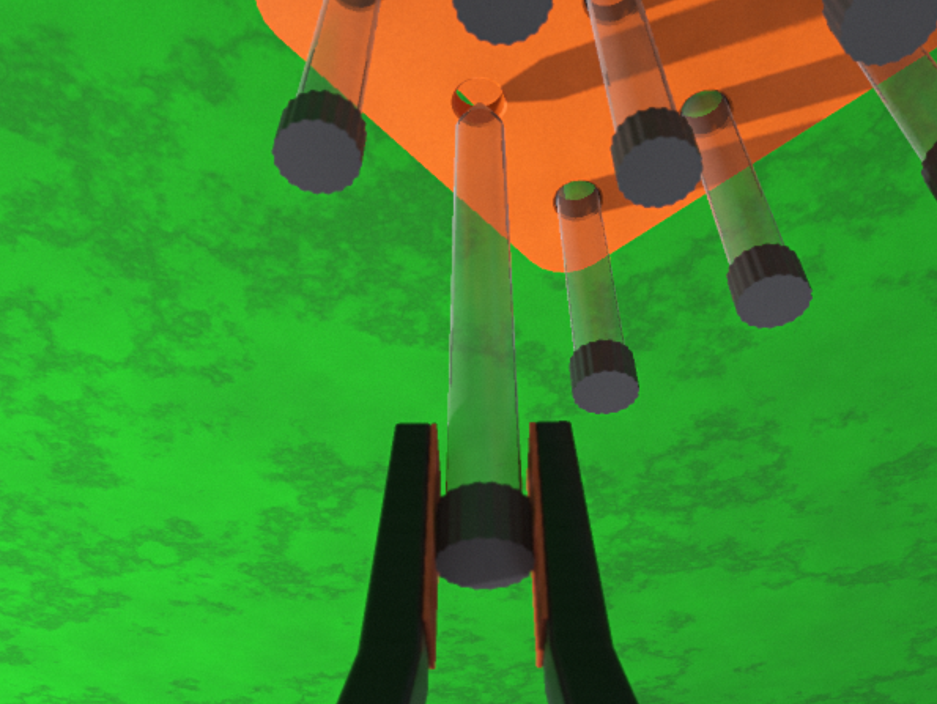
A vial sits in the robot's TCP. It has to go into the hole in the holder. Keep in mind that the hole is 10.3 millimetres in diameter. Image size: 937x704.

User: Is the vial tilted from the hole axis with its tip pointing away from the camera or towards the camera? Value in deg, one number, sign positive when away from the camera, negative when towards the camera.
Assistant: 0
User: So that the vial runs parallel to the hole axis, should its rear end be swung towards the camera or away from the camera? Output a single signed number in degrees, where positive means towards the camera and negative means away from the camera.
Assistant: 0
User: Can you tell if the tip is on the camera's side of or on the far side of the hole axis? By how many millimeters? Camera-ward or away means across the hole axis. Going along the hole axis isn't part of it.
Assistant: 0 mm
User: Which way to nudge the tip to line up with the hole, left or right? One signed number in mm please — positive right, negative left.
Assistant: 0
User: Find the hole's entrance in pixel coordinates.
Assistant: (479, 102)
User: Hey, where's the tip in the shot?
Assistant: (479, 107)
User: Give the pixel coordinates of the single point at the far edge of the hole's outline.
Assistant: (479, 124)
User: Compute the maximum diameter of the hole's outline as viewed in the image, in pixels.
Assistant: 51 px
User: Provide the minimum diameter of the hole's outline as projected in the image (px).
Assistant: 45 px
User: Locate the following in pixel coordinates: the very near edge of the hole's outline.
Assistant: (479, 79)
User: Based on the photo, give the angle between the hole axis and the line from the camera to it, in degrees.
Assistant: 30°
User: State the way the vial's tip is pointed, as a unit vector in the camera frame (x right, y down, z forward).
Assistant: [-0.02, -0.71, 0.70]
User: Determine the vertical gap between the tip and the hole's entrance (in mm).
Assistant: 2 mm
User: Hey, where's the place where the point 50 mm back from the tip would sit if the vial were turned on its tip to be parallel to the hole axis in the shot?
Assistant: (481, 272)
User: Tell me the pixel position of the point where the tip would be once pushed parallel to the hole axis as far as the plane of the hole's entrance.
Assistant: (479, 102)
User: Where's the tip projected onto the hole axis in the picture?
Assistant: (479, 107)
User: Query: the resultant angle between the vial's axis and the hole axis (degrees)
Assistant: 0°
